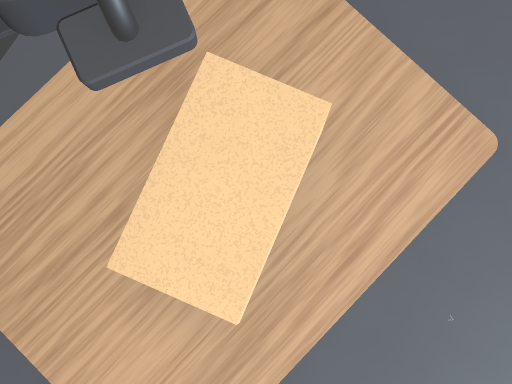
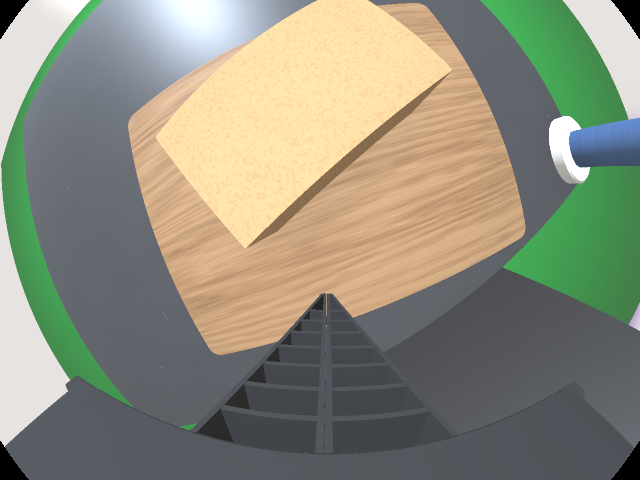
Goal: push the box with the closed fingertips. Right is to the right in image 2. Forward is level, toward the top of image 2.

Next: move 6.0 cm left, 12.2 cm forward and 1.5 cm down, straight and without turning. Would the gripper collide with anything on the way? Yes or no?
Yes

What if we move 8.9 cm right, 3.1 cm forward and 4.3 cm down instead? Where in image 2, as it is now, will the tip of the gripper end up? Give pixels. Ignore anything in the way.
(443, 236)

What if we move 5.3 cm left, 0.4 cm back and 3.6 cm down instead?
(253, 284)

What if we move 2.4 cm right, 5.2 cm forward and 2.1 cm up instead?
(382, 207)

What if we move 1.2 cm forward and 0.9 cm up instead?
(326, 285)

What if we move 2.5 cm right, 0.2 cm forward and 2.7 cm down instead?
(364, 281)

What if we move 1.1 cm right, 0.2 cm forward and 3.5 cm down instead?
(342, 278)

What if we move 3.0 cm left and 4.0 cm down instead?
(285, 278)

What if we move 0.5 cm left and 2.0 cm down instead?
(319, 288)
